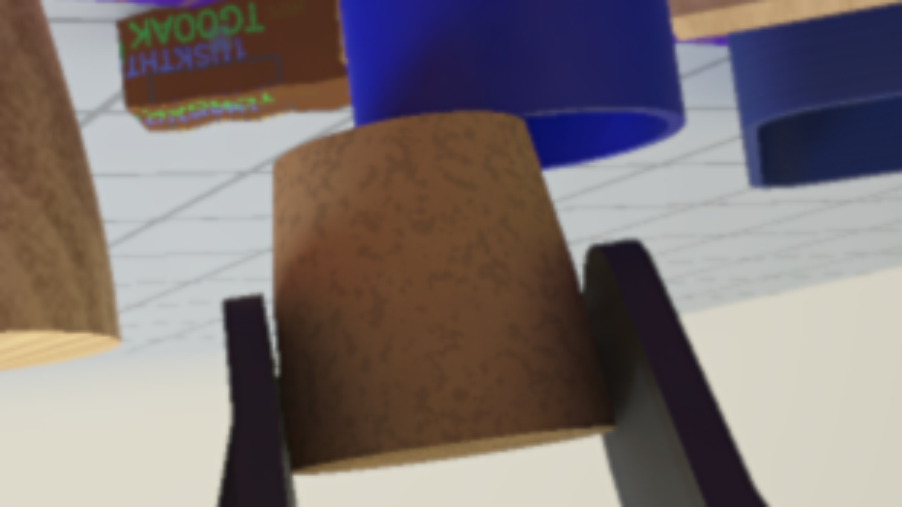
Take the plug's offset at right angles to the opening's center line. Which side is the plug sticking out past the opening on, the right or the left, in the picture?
left

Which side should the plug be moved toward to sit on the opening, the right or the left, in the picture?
right

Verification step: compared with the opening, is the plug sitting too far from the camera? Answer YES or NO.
NO

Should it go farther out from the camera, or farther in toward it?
Farther out from the camera, 12.3 mm.

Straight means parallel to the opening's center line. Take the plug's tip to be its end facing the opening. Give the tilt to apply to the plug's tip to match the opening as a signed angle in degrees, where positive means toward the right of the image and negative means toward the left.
+3°

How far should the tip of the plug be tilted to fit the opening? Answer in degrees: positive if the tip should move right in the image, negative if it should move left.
+3°
